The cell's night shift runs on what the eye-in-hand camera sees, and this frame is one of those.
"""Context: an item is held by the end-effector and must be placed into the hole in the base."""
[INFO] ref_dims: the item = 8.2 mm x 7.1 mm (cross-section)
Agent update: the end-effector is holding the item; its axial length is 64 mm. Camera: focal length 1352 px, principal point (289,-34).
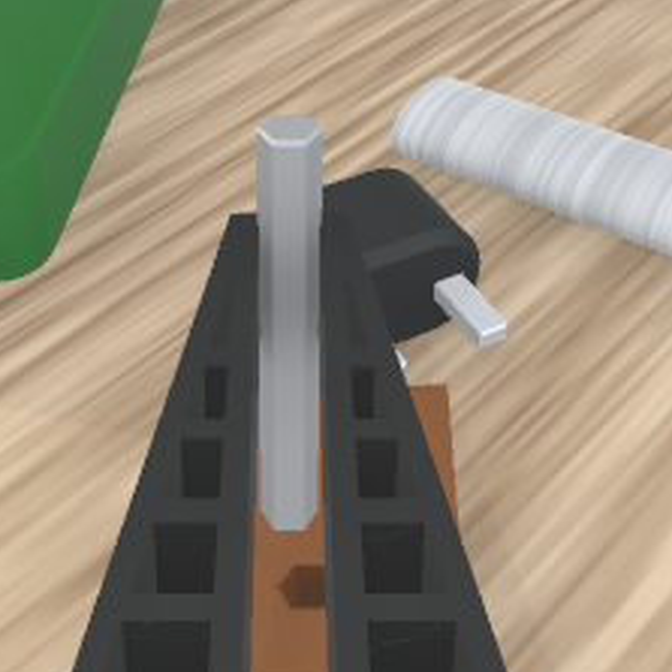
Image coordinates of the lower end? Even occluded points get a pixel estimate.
(289,513)
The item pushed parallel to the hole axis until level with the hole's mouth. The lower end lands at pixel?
(293,572)
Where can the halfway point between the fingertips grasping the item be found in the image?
(289,267)
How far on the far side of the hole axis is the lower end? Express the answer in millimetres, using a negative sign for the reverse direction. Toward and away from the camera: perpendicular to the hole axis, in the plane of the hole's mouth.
2
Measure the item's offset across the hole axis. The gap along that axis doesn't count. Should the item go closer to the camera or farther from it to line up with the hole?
Closer
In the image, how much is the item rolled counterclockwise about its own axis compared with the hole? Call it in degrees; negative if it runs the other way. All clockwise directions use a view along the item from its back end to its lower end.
3
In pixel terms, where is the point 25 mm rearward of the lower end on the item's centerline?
(289,376)
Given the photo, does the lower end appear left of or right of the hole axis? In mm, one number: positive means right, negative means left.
-2
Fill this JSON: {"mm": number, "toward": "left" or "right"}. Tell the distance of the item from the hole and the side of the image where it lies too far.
{"mm": 2, "toward": "left"}
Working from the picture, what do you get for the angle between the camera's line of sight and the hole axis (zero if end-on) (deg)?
39
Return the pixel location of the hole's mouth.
(307,582)
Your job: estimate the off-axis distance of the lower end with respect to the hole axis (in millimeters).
3
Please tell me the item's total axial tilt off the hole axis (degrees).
3
